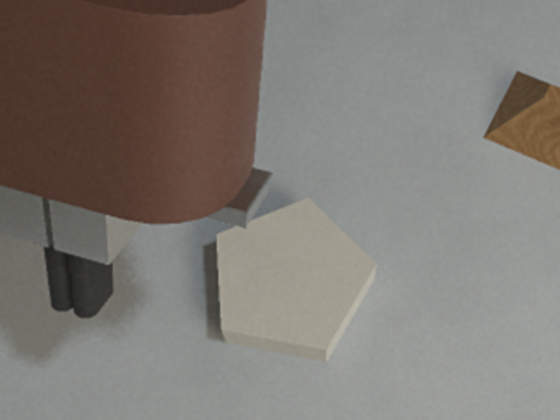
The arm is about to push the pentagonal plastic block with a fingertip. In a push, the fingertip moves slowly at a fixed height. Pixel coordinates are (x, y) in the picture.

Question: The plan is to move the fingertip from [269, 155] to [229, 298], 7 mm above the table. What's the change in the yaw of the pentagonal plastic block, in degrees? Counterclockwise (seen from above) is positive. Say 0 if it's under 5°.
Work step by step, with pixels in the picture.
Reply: In the picture, it goes mostly down.
The center of mass is at [290, 280].
The push's line passes left of the center of mass.
Pushing down, left of the center of mass, turns it counterclockwise.
Answer: 41
